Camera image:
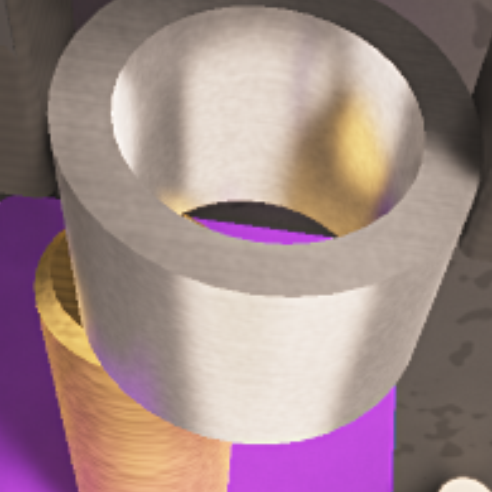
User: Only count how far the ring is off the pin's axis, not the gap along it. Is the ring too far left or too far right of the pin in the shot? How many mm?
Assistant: Right, 11.8 mm
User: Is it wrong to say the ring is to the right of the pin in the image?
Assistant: No
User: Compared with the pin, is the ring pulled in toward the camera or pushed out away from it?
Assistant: Pulled in
